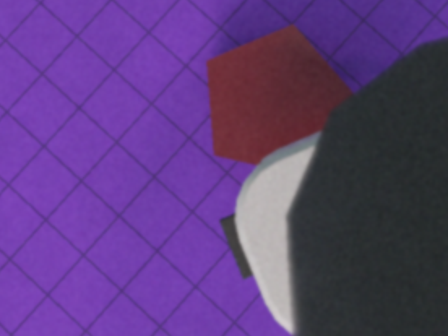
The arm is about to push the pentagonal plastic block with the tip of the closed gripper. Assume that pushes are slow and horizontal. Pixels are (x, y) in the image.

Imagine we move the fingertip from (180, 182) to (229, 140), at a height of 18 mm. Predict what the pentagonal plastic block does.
It slides along with almost no turn.
